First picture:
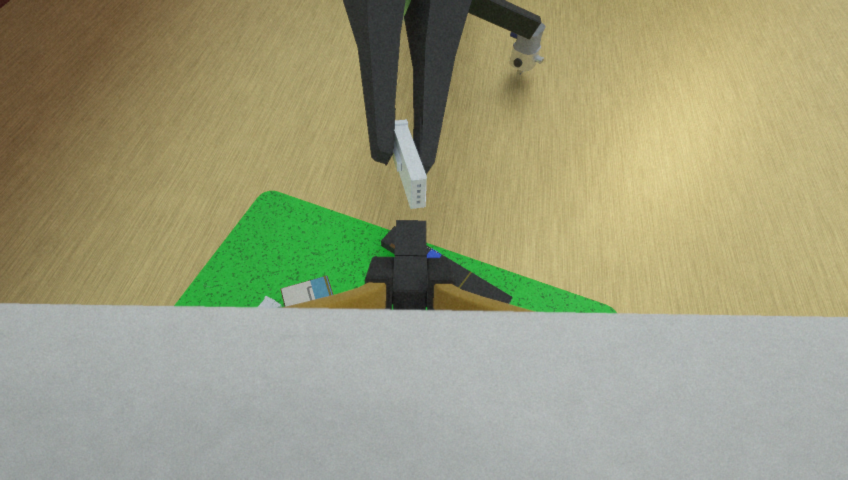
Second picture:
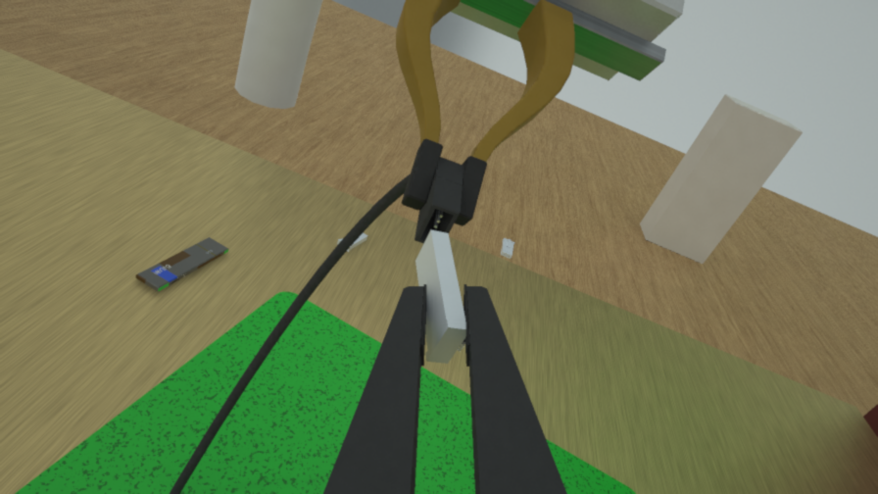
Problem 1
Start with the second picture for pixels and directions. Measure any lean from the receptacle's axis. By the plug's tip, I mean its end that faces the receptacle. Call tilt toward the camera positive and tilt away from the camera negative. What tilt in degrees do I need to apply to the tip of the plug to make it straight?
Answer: -4°
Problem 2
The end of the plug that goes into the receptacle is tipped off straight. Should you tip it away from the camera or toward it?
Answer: away
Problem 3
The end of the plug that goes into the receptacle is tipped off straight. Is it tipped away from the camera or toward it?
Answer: toward
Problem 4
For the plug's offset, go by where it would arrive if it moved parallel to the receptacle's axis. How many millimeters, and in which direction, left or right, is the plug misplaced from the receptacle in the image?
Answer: 0.7 mm, left
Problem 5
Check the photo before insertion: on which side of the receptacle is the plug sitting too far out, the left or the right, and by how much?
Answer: The left, 0.7 mm
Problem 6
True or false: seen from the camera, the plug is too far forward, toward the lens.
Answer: True
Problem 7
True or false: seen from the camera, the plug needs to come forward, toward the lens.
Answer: False
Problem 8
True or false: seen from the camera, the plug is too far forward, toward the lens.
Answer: True
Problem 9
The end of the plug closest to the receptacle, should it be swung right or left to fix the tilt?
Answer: It should be swung right.
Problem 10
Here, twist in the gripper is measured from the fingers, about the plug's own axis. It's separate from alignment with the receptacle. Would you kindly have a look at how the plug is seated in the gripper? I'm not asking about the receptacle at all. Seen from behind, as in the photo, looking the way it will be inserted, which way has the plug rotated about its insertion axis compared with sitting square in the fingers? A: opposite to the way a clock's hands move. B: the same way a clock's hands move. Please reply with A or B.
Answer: B
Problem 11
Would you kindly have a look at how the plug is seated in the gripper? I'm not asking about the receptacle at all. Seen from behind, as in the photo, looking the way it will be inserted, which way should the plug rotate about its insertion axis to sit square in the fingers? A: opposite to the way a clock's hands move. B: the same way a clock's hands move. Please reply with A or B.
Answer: A
